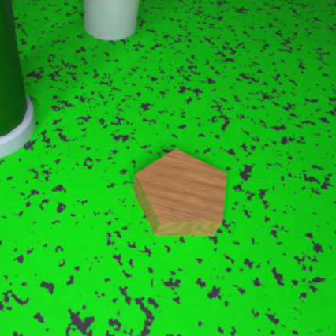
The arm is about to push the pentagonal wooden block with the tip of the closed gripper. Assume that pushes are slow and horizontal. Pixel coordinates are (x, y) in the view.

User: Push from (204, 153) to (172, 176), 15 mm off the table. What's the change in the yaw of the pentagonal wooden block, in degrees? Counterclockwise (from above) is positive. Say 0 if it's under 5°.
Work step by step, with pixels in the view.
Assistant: In the view, it goes mostly left.
The center of mass is at (180, 194).
The push's line passes above the center of mass.
Pushing left, above the center of mass, turns it counterclockwise.
Answer: 28
